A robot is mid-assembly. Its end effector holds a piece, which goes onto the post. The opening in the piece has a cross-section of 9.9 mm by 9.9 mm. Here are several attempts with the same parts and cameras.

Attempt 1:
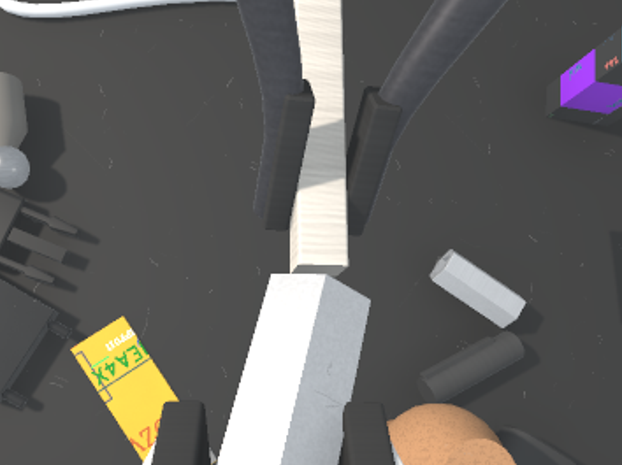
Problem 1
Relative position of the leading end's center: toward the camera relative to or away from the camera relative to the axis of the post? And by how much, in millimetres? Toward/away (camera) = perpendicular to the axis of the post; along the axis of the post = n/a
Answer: 1.3 mm toward

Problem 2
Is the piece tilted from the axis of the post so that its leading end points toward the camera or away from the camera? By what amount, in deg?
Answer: 15.7° away

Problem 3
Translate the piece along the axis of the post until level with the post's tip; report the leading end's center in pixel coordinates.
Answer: (316, 269)

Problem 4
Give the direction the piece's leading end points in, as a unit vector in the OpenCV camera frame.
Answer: [0.26, -0.88, 0.39]

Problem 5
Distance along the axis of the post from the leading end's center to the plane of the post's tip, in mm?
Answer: 5.4 mm

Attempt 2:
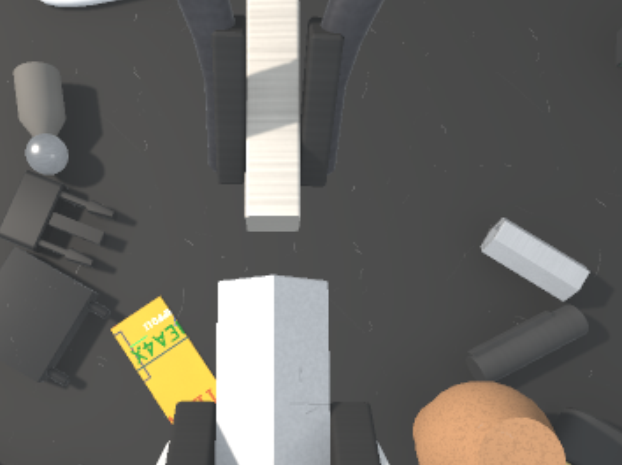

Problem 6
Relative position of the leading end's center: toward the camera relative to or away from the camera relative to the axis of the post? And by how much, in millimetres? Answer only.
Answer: 0.0 mm

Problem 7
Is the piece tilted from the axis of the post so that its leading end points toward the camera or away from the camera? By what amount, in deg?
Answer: 0.0°

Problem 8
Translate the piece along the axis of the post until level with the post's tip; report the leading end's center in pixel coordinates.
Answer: (272, 224)

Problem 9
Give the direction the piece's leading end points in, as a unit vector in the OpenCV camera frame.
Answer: [0.00, -0.99, 0.15]

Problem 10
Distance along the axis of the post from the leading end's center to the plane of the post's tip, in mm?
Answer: 11.2 mm

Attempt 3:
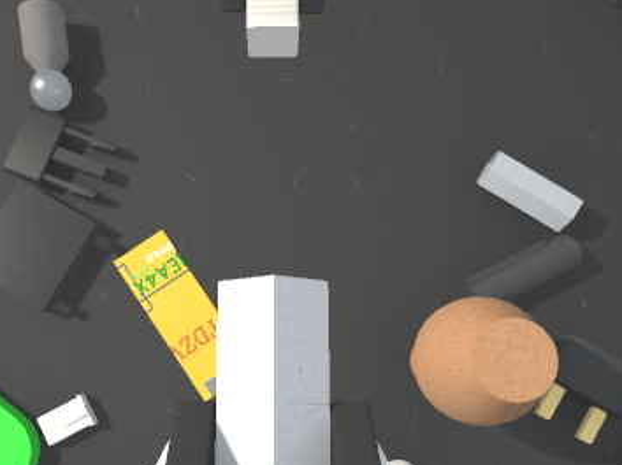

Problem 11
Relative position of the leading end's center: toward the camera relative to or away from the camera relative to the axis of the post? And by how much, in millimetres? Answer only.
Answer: 0.1 mm toward

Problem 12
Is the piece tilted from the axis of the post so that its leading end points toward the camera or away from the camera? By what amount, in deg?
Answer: 0.0°

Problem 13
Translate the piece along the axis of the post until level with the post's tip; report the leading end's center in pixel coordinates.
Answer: (272, 42)

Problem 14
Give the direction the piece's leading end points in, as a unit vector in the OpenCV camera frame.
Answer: [0.00, -0.99, 0.15]

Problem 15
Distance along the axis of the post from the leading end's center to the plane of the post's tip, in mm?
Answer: 46.5 mm

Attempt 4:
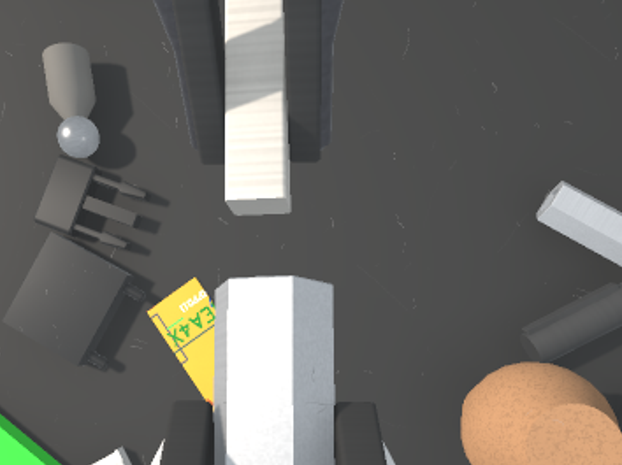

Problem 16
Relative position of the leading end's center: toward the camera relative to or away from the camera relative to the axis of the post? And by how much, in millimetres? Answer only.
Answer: 9.6 mm away

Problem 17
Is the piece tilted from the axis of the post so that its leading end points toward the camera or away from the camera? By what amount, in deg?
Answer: 2.7° away

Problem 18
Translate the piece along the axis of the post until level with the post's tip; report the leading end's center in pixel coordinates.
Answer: (271, 221)

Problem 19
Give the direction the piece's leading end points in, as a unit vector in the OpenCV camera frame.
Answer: [0.00, -0.99, 0.15]

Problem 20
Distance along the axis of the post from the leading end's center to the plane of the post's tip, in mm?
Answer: 11.6 mm

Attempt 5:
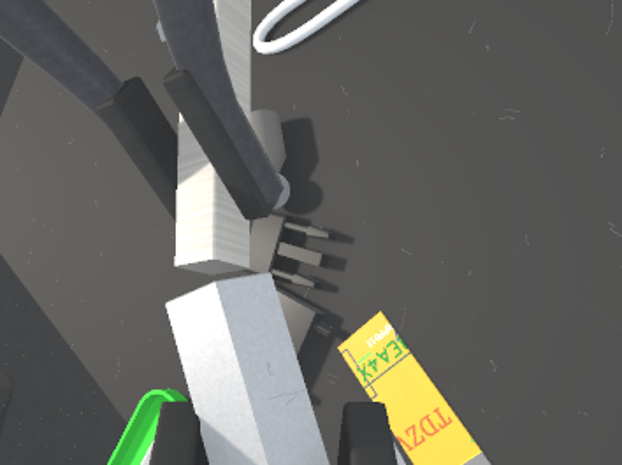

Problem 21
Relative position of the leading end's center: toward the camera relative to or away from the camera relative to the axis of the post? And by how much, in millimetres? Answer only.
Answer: 1.8 mm away

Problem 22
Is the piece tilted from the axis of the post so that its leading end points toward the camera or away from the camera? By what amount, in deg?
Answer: 1.9° away

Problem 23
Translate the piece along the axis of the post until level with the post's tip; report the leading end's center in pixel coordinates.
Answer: (221, 269)

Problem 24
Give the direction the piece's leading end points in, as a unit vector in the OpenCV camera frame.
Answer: [-0.28, -0.95, 0.15]

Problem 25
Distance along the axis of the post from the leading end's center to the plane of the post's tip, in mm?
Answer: 4.0 mm

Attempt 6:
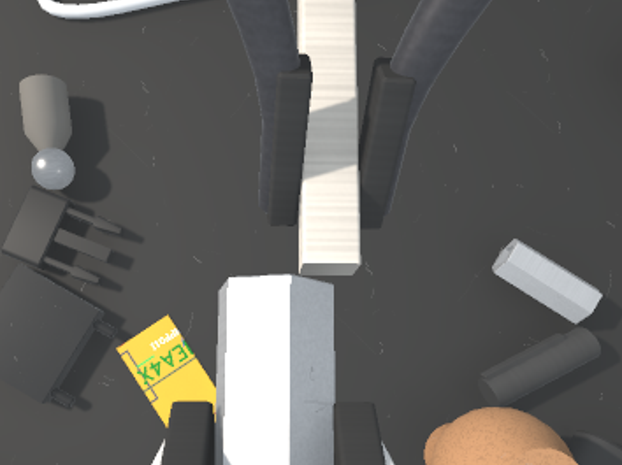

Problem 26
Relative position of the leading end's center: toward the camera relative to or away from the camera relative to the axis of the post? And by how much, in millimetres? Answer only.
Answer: 3.5 mm away

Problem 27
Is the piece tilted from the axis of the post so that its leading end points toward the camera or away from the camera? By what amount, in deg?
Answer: 1.2° away

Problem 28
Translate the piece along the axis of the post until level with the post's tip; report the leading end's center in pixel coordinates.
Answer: (274, 274)

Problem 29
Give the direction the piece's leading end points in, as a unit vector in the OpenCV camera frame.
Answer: [0.02, -0.98, 0.18]

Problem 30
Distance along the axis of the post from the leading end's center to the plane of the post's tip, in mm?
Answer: 2.2 mm

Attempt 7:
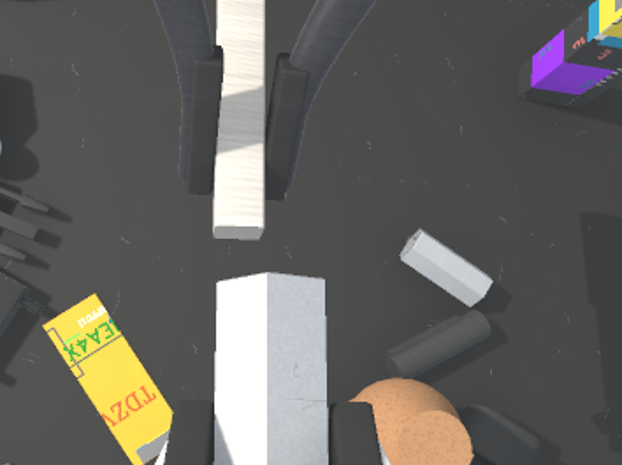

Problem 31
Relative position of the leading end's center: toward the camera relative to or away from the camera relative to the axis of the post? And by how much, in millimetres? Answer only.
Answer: 9.6 mm toward

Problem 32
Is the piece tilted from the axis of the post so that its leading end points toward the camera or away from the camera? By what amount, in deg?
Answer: 3.5° away

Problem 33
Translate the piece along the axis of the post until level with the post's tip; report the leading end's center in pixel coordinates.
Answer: (273, 218)

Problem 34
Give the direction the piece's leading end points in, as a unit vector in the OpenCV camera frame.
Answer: [0.01, -0.98, 0.21]

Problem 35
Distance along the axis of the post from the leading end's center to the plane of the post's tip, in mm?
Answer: 12.6 mm

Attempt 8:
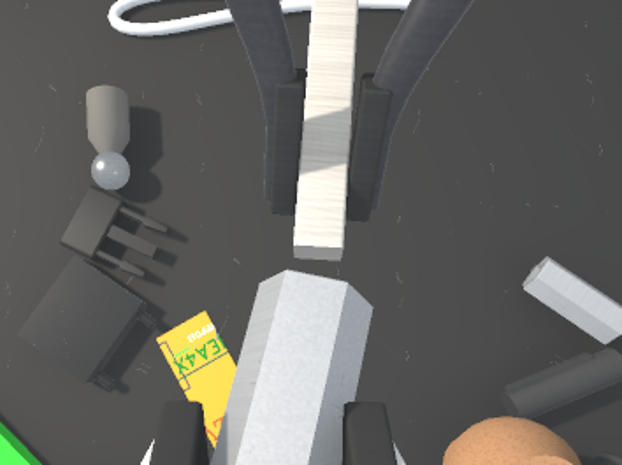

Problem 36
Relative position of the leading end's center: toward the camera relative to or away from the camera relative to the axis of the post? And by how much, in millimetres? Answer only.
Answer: 6.7 mm toward

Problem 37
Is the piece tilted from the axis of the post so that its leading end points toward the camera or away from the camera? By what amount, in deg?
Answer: 8.5° away

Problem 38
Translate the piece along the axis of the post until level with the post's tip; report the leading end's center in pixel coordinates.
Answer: (319, 243)

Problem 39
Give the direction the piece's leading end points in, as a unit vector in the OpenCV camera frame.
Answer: [0.25, -0.92, 0.30]

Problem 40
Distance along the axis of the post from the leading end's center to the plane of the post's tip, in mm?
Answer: 9.5 mm
